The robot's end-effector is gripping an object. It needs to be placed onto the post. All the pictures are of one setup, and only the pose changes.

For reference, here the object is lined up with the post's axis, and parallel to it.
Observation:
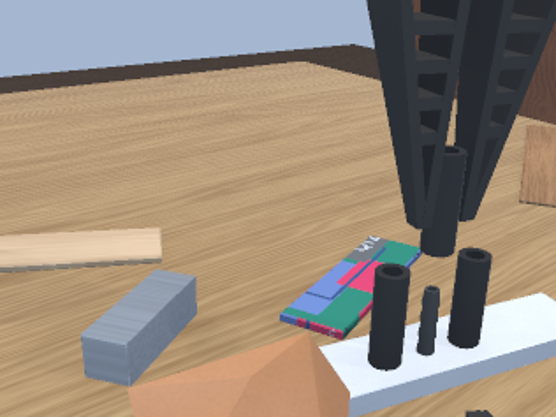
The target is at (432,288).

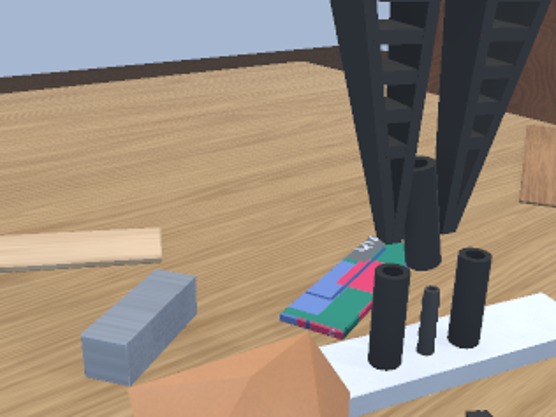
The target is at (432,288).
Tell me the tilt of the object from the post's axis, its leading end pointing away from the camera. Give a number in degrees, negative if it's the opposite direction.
6
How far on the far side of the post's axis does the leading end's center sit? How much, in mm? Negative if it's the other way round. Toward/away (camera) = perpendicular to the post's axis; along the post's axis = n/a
-6.9
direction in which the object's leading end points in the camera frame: [0.11, 0.88, 0.46]

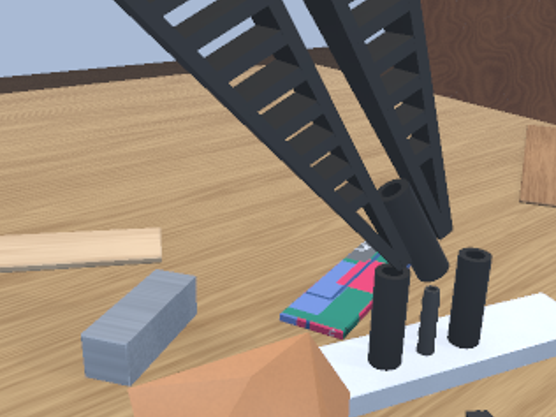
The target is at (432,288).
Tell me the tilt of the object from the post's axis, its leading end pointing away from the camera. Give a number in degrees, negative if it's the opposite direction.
15
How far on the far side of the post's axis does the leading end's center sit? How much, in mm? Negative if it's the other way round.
-1.2
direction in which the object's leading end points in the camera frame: [0.44, 0.76, 0.49]

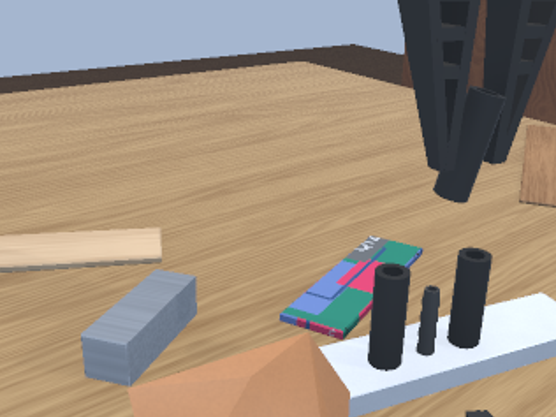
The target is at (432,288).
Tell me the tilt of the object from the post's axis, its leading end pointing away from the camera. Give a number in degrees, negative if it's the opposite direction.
-4
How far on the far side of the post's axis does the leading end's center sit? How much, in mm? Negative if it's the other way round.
-0.1
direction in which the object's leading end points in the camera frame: [-0.28, 0.90, 0.34]

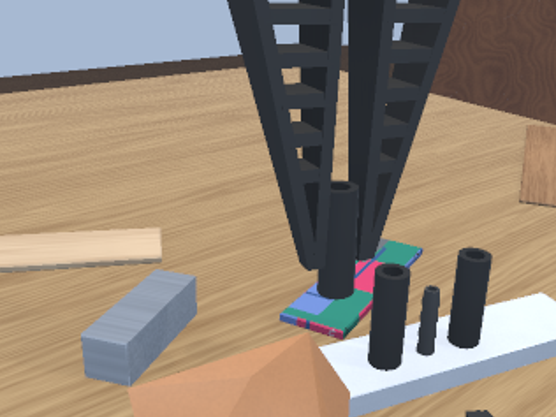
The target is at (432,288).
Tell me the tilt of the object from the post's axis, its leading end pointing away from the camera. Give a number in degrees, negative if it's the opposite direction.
-2
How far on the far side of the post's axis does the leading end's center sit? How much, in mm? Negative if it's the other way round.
-17.6
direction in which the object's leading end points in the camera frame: [-0.04, 0.93, 0.36]
